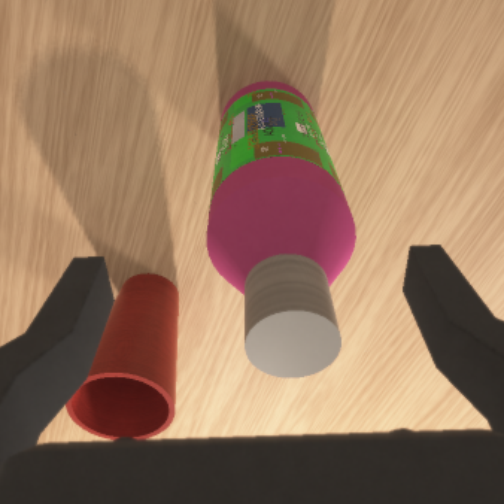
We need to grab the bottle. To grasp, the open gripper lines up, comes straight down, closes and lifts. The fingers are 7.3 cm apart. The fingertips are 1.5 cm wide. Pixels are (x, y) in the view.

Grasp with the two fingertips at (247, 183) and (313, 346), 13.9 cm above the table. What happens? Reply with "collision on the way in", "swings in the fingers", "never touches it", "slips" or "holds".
holds
